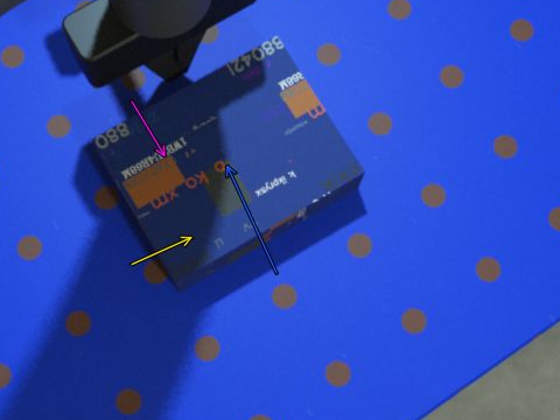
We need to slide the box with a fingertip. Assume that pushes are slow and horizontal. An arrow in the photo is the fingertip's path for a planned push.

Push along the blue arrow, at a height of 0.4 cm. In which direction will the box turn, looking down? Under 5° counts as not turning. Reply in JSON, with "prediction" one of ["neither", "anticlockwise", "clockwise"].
{"prediction": "neither"}
